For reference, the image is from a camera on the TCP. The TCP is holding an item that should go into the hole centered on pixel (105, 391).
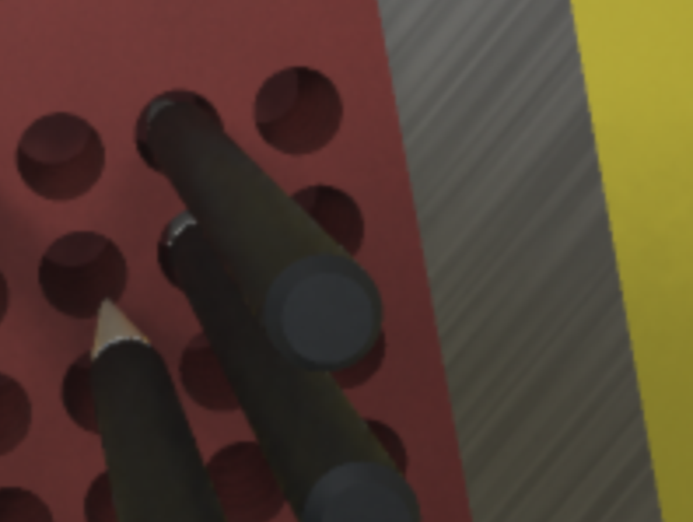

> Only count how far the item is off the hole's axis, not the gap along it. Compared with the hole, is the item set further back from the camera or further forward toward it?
Further forward

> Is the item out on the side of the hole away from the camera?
No

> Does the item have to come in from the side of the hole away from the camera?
No

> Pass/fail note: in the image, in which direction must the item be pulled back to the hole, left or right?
Left

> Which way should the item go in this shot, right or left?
It should go left.

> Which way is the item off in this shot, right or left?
It's off to the right.
